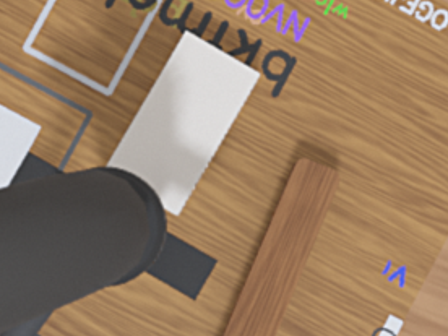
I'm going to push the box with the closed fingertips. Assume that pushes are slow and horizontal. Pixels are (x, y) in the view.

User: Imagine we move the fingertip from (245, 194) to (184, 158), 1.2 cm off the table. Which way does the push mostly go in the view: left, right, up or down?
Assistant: left

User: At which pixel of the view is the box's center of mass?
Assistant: (182, 125)

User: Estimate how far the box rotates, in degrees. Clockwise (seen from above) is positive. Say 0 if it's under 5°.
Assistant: 24
